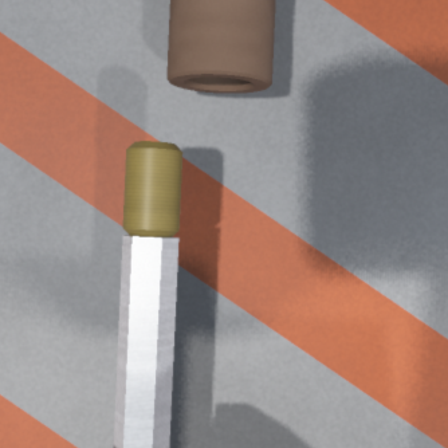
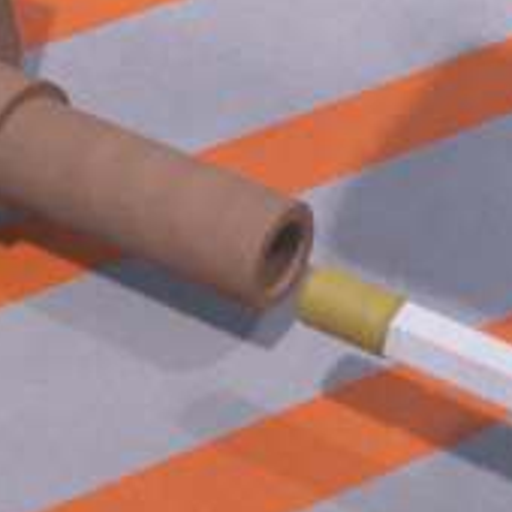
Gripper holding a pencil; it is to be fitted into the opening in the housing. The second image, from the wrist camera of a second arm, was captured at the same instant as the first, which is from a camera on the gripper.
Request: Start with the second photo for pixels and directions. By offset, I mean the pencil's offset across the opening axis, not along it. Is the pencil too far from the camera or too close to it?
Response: Too close to the camera, by 10 mm.
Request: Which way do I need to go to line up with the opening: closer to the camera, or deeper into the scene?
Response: Deeper into the scene.
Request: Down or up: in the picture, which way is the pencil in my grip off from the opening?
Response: down
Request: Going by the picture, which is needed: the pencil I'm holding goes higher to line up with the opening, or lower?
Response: higher
